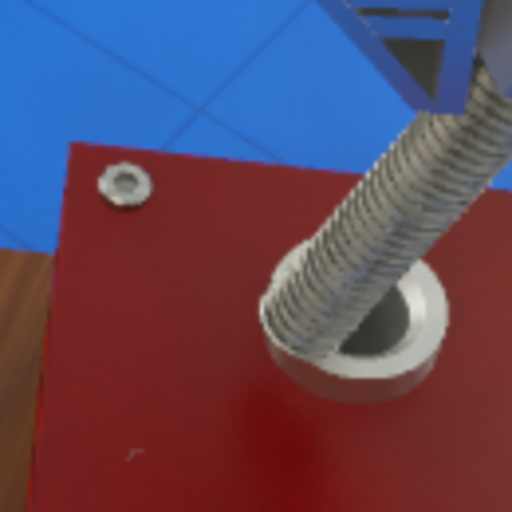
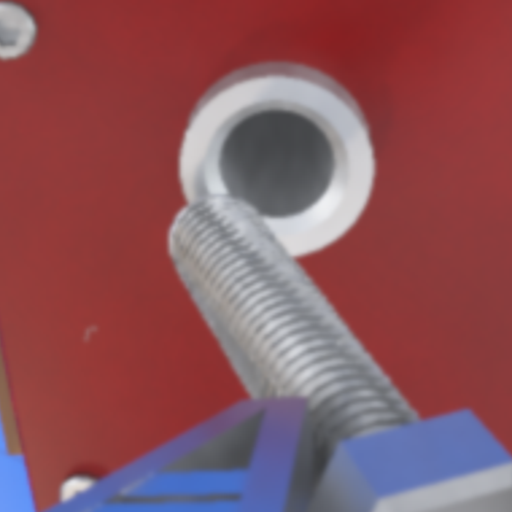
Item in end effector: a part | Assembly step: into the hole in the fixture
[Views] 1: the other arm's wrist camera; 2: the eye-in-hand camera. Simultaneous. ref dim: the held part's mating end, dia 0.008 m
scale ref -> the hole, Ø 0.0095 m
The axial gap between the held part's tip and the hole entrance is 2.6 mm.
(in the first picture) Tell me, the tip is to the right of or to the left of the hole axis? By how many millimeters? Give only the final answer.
left, 4.5 mm

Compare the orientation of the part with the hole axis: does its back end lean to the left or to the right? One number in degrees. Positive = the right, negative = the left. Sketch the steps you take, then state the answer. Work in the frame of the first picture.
Tip at [298, 322]
30 mm back along its center line: [464, 136]
If it were straight, that would be at [352, 111]
The difference has a component of 114.7 px to the right
At about 12.99 px/mm, that's 114.7 / 12.99 = 8.8 mm
Its back end leans asin(8.8 / 30) = 17° that way, so its tip points to the left
Answer: 17

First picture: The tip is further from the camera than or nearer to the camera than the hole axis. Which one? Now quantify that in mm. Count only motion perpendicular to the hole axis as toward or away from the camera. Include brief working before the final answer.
The first picture: tip at [298, 322], hole at [358, 304]
The second picture: tip at [214, 237], hole at [276, 169]
Let g be the gap along the axis, d the offset away from the first picture's camera, and s the offset to the right in the first picture
s ≈ -4.5 mm
In the first picture it looks -2.9 mm out along the axis: 0.58 g + 0.81 d + 0.01 s = -2.9
In the second picture it looks 5.7 mm out along the axis: 0.35 g - 0.94 d + 0.04 s = 5.7
Solving: g = 2.5 mm, d = -5.3 mm
Answer: nearer, 5.3 mm
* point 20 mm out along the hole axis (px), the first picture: [396, 169]
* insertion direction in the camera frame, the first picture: [0.02, 0.58, 0.82]
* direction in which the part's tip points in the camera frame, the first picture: [-0.28, 0.51, 0.81]
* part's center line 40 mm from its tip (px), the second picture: [392, 495]
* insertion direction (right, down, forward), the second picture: [-0.07, -0.29, 0.95]
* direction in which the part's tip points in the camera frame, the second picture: [-0.37, -0.26, 0.89]
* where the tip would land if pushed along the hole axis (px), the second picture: [216, 225]
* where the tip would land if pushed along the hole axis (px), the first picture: [294, 339]
